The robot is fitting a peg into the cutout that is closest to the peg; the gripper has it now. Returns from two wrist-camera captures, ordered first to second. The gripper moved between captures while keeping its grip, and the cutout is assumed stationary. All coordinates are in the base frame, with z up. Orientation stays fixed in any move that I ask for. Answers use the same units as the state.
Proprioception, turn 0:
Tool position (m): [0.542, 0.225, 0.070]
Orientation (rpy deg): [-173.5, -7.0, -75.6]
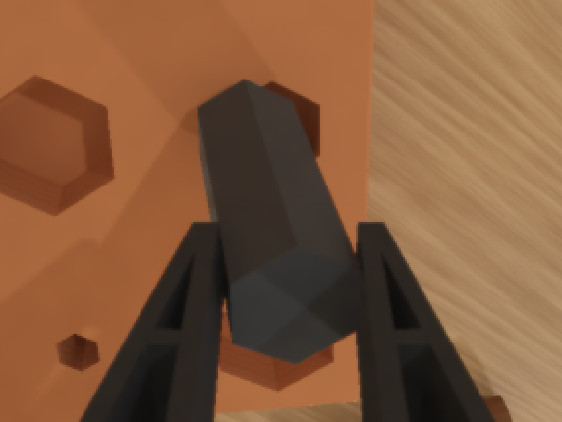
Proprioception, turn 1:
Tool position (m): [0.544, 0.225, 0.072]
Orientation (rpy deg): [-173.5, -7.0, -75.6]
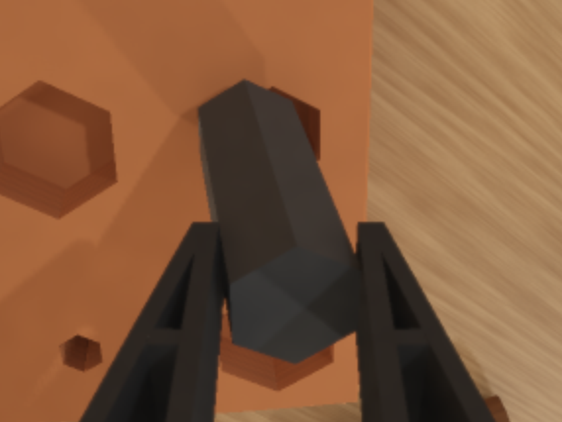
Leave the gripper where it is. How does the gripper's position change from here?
[0.000, 0.000, 0.000]
